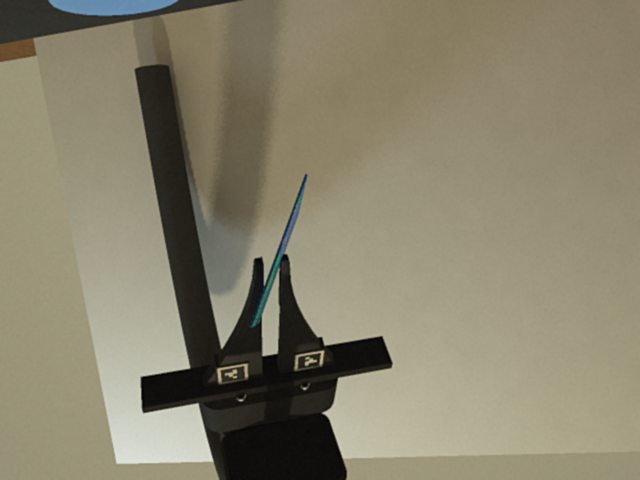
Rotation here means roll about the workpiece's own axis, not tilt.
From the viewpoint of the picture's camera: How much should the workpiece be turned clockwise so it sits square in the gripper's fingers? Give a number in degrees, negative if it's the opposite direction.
-28

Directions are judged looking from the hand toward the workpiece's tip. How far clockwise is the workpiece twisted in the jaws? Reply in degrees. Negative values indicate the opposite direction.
-28
